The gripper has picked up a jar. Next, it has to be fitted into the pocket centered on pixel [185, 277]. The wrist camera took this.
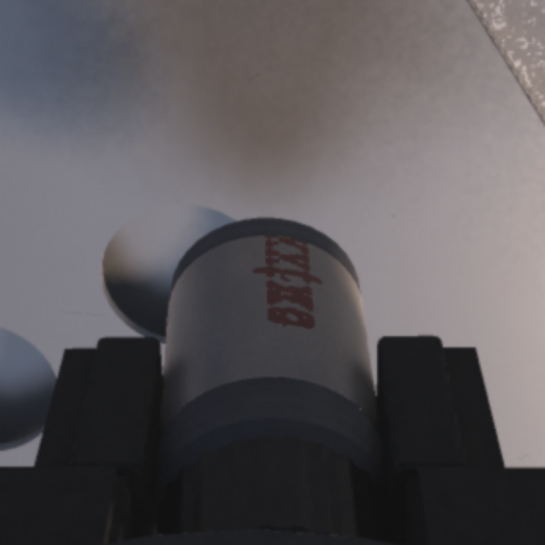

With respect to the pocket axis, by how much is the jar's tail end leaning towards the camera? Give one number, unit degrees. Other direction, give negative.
-3.4
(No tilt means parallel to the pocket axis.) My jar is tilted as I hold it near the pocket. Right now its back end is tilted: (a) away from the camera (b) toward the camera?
a
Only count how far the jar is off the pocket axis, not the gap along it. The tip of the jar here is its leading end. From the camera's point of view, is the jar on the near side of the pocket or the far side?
The near side.
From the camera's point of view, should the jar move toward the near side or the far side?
Toward the far side.
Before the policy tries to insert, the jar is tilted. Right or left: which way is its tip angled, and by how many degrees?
Left, 2.0 degrees
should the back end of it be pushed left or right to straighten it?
left
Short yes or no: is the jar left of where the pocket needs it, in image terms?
No
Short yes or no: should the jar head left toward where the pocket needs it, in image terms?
Yes
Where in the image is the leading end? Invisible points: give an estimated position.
(264, 287)
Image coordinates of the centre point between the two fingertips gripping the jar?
(269, 393)
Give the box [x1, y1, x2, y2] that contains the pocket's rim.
[100, 204, 269, 346]
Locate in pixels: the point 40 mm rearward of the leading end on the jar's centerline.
(271, 503)
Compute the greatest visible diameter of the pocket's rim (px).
169 px
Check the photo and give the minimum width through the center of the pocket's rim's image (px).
141 px
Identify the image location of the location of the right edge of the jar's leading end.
(344, 291)
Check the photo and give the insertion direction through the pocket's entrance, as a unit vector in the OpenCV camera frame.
[0.04, -0.39, 0.92]
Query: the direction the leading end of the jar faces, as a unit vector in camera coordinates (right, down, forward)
[0.01, -0.45, 0.89]
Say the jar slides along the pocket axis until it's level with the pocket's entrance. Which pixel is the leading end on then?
(266, 202)
